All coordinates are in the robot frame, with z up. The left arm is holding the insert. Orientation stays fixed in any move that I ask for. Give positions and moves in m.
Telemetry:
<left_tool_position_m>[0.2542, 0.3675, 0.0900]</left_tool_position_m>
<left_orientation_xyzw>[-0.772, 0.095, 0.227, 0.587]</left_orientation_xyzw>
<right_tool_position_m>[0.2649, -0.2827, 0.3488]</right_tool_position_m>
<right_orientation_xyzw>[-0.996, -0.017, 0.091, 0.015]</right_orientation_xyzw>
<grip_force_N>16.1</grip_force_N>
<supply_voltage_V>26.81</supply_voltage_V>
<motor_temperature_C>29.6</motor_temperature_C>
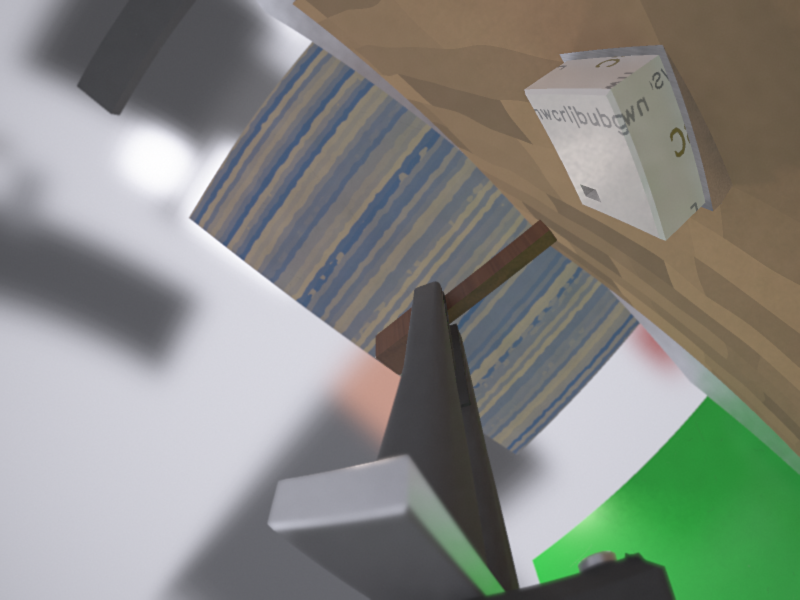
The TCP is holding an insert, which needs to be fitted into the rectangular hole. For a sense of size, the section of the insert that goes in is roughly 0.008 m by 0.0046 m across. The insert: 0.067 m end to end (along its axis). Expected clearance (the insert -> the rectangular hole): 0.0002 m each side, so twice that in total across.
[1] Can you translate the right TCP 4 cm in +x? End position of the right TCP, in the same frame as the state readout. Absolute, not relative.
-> [0.3049, -0.2827, 0.3488]

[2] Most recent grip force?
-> 16.1 N
